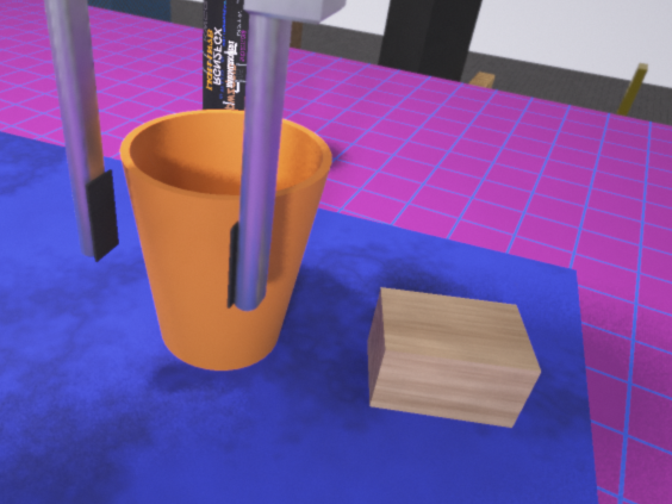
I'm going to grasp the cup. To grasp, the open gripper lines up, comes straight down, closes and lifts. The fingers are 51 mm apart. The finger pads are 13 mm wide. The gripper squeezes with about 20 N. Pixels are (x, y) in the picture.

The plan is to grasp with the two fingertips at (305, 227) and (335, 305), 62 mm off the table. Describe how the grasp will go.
A finger hits the cup on the way in.
